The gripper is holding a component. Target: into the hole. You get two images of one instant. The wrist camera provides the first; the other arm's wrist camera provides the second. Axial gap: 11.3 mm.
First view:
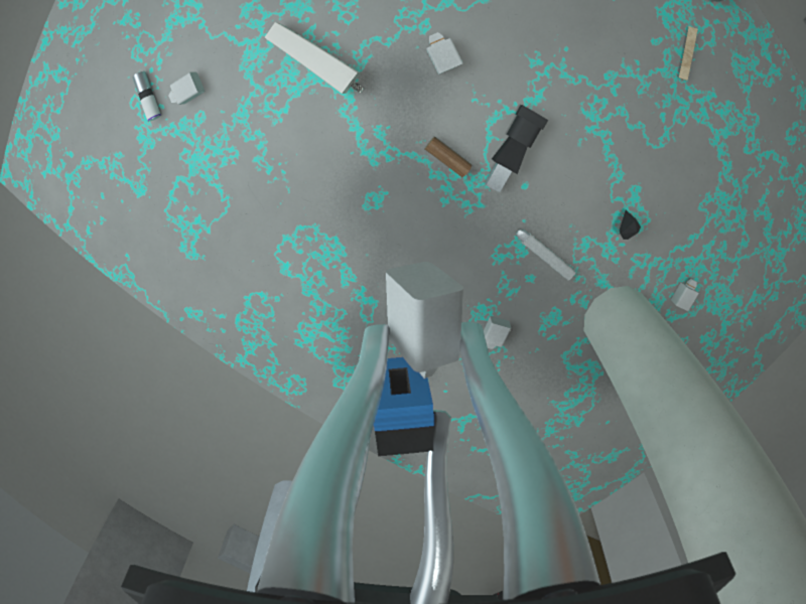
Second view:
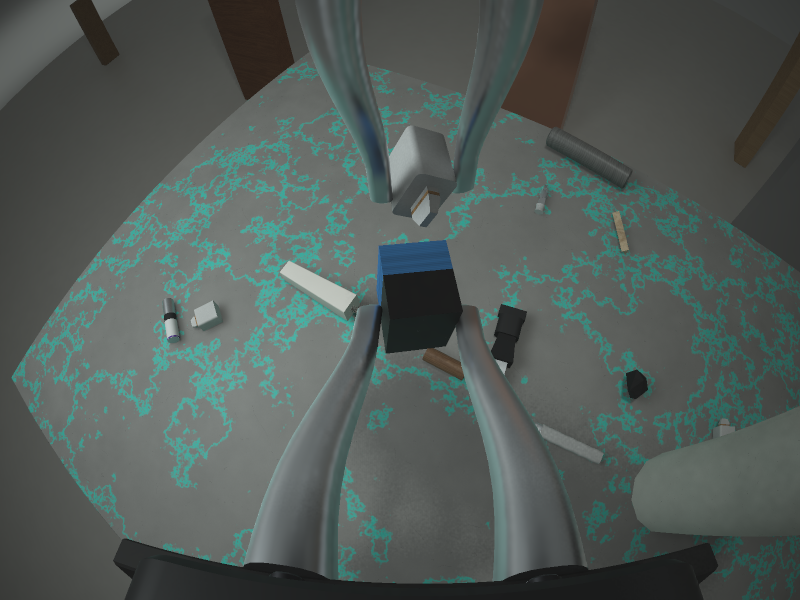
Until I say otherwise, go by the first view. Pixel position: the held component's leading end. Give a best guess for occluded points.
[422, 370]
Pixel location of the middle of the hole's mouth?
[399, 380]
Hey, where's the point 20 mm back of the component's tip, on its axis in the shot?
[423, 317]
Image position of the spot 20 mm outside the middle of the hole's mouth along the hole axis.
[396, 334]
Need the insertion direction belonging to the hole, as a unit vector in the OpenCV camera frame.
[0.05, 0.88, 0.48]
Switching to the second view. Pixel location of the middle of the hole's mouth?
[408, 266]
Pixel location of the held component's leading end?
[428, 219]
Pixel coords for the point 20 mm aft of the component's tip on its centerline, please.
[419, 175]
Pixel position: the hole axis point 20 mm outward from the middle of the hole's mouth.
[399, 218]
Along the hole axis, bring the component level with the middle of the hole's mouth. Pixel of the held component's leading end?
[434, 248]
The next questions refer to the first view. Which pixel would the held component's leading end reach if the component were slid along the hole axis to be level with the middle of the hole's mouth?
[423, 396]
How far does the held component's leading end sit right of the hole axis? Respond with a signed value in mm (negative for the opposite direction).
+8.1
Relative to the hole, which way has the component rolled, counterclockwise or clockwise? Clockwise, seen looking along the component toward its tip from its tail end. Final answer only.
Counterclockwise
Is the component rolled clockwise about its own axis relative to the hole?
No
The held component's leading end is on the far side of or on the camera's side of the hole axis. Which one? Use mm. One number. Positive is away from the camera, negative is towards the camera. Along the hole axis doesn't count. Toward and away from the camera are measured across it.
-9.1
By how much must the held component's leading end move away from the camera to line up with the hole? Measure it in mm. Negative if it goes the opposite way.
+9.1
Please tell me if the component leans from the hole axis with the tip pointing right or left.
Left
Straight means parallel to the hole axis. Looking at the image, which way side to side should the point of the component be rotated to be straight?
Right
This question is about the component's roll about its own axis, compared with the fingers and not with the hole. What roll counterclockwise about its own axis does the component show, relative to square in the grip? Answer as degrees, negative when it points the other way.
+27
